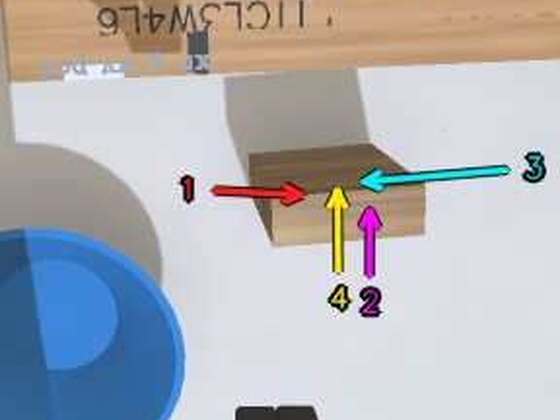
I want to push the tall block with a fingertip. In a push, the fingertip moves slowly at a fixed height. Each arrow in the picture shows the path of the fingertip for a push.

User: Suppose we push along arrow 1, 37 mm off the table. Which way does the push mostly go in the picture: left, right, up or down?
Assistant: right

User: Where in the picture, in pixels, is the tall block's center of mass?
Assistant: (327, 190)

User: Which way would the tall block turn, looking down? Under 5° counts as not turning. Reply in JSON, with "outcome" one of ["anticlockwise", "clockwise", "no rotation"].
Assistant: {"outcome": "no rotation"}
